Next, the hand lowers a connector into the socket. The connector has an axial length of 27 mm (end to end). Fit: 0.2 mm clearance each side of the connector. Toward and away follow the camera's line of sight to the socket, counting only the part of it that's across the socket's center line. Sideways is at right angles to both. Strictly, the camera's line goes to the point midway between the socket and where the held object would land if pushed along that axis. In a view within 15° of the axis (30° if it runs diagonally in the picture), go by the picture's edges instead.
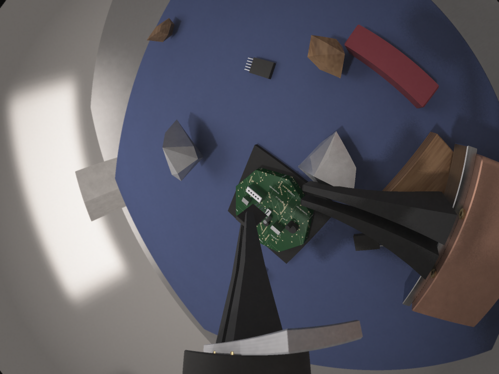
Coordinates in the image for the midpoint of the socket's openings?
(253, 194)

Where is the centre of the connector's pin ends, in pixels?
(263, 206)

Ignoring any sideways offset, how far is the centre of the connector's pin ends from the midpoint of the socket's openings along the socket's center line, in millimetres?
4.1 mm

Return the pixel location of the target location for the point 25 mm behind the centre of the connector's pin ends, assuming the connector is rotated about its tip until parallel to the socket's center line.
(243, 221)

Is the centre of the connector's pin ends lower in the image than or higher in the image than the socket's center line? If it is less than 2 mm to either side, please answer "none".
lower

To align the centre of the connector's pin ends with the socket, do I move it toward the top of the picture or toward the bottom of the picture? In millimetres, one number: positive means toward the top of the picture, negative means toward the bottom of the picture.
+12.6

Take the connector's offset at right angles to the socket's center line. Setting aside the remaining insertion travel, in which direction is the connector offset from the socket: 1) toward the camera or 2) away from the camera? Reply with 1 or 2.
1

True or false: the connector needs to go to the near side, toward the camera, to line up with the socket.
False

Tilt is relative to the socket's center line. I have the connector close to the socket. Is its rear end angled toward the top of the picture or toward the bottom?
Bottom
